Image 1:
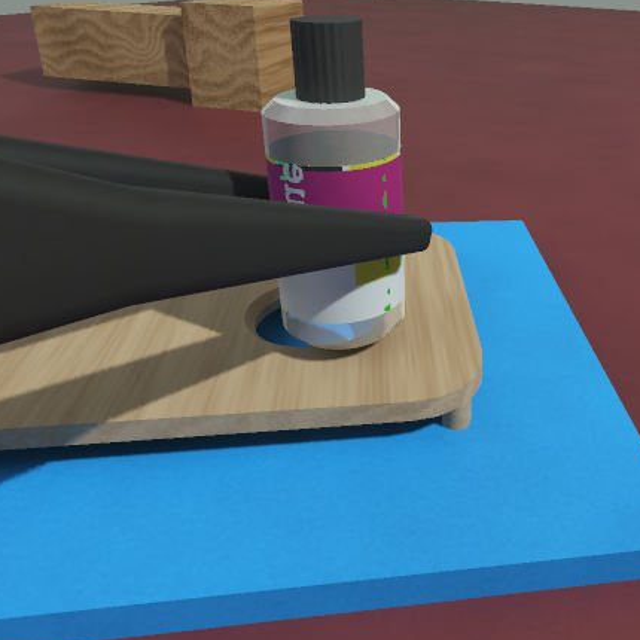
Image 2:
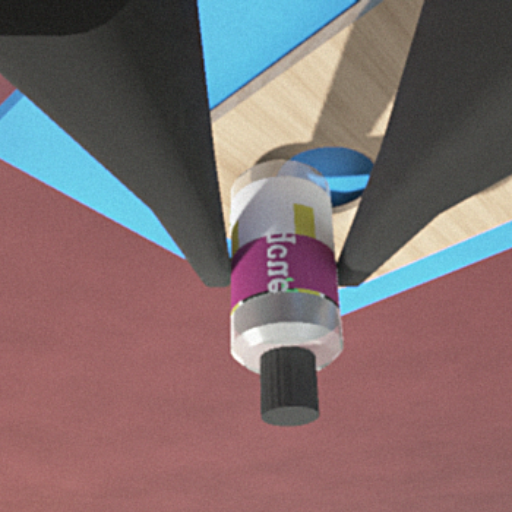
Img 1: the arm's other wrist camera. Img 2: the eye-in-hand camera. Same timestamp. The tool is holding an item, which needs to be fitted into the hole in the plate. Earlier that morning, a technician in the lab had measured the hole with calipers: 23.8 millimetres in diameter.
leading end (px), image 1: (345, 323)
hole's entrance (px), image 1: (317, 309)
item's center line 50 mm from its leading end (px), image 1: (327, 44)
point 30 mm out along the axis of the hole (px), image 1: (308, 163)
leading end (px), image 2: (280, 188)
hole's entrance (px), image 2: (326, 189)
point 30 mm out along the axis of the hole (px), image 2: (335, 303)
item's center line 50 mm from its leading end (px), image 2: (289, 397)
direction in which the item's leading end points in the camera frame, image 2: [-0.03, -0.90, 0.44]
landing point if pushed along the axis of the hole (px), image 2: (279, 179)
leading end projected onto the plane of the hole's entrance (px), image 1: (346, 334)

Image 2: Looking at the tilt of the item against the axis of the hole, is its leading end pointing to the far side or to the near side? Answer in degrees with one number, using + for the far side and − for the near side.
1

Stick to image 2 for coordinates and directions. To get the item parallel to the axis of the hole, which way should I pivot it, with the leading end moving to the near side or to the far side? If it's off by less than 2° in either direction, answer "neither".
neither

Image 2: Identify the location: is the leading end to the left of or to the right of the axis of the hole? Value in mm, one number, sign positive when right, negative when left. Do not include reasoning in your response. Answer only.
-11

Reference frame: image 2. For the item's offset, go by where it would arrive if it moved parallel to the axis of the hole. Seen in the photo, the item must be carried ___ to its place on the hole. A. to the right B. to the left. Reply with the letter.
A

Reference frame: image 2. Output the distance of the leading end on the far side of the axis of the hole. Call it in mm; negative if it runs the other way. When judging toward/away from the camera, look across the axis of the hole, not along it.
-4
